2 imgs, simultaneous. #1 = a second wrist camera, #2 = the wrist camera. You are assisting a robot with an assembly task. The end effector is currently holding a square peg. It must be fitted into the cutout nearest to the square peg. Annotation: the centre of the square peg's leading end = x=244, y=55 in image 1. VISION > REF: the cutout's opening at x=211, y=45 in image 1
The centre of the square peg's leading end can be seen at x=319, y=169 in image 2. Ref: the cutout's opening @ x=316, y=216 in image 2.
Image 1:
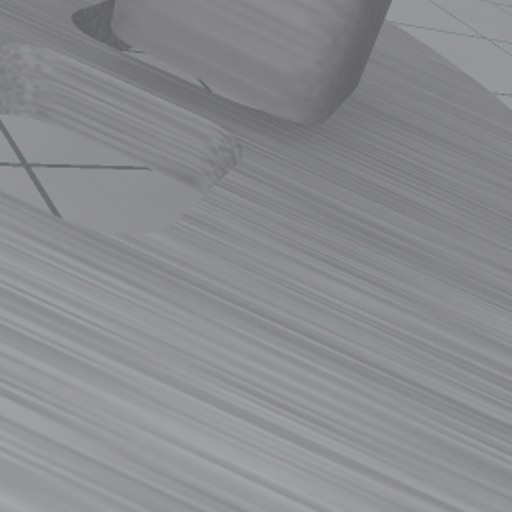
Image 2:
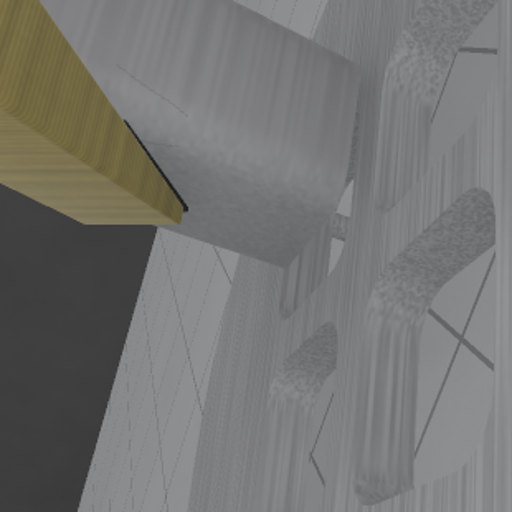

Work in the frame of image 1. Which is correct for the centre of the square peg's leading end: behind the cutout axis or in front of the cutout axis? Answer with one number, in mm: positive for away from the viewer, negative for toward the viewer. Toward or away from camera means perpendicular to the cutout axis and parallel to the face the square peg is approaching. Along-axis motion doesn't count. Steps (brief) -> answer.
Image 1: tip at x=244, y=55, cutout at x=211, y=45
Image 2: tip at x=319, y=169, cutout at x=316, y=216
Let g be the gap along the axis, d the offset away from image 1's camera, and s the offset to the right in image 1
s ≈ 3.9 mm
In image 1 it looks 0.0 mm out along the axis: 0.96 g + 0.29 d - 0.01 s = 0.0
In image 2 it looks -6.5 mm across the axis (down is positive): 0.77 d - 0.64 s = -6.5
Solving: g = 1.6 mm, d = -5.2 mm
So: -5.2
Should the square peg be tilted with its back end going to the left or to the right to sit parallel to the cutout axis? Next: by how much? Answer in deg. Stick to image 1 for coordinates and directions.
Left, 2°
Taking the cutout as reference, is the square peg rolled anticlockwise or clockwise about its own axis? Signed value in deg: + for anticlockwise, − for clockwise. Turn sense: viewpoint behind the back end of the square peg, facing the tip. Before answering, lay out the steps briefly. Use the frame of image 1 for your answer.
Across its tip, its midline runs from x=146, y=8 to x=342, y=103
Matched to the cutout, that would run from x=146, y=8 to x=342, y=103
So it's rolled about 0°
So: 0
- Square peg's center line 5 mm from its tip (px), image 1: x=257, y=10
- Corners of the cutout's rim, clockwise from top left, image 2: x=362, y=88, x=346, y=257, x=275, y=331, x=293, y=185
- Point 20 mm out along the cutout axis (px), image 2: x=171, y=165
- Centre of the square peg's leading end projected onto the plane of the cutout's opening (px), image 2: x=329, y=173
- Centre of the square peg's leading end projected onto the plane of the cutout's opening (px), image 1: x=240, y=70
